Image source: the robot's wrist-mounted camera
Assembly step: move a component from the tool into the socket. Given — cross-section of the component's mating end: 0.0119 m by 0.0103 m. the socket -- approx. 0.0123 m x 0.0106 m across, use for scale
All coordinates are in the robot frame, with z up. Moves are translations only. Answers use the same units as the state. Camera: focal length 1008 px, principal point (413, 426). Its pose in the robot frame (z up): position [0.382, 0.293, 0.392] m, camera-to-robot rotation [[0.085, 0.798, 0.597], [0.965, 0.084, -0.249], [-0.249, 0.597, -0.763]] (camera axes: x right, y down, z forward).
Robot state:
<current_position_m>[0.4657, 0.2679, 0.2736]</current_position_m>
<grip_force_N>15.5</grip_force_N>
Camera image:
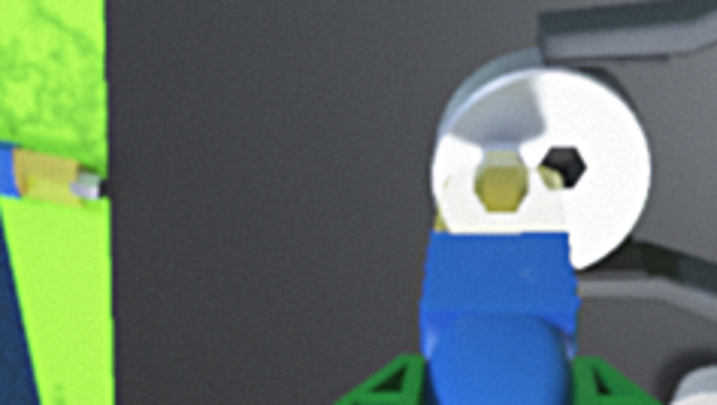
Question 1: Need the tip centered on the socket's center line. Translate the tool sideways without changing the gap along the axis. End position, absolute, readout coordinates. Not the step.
[0.4693, 0.2805, 0.2714]
